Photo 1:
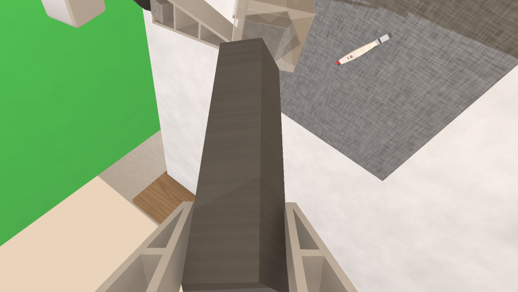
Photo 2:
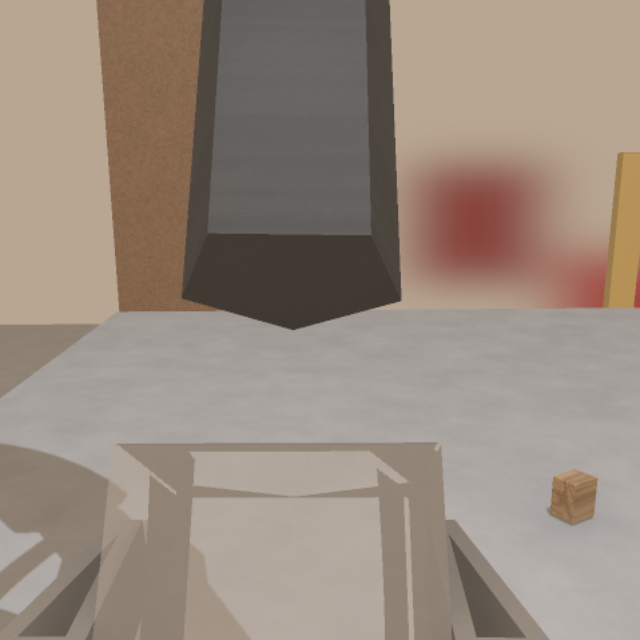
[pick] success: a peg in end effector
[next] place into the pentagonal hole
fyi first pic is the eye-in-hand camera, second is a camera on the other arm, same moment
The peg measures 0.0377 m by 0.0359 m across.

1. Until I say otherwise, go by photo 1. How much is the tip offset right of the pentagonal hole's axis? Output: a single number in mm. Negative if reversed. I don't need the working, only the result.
-14.0
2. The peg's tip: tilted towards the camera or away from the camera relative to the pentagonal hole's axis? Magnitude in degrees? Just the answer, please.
0°
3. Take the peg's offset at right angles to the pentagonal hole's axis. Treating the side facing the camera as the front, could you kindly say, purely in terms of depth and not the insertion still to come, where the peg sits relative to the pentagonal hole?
In front of it
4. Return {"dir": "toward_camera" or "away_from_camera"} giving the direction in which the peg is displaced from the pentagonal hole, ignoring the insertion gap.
{"dir": "toward_camera"}
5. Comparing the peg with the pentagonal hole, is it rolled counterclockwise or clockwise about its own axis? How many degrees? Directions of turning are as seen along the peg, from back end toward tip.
3° counterclockwise
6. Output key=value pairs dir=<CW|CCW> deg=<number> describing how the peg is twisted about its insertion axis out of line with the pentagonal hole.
dir=CCW deg=3
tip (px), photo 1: (246,64)
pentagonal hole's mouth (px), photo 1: (269,39)
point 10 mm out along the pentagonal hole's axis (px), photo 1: (269,48)
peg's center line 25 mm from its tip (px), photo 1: (244,93)
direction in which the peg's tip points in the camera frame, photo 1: [0.01, -0.80, 0.61]
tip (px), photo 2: (291,284)
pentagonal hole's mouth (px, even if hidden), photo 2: (287,475)
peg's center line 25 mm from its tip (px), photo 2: (293,155)
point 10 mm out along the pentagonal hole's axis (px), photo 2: (288,417)
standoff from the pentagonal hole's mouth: 28.7 mm
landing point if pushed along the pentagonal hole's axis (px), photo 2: (288,457)
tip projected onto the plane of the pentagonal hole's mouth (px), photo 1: (247,36)
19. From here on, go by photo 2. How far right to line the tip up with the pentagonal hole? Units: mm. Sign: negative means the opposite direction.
-0.1
